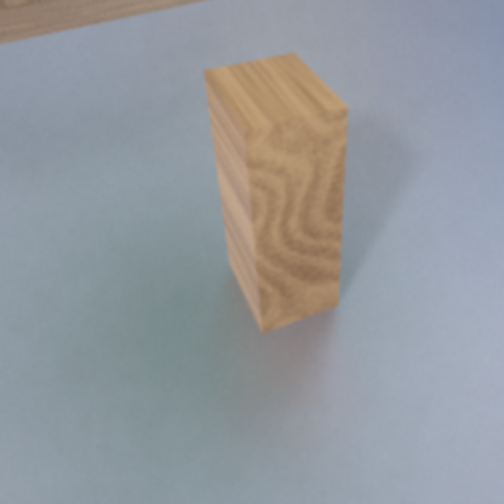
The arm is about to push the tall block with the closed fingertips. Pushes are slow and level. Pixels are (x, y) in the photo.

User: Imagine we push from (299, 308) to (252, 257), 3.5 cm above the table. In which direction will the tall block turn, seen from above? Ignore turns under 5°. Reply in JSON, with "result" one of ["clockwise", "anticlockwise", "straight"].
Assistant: {"result": "clockwise"}
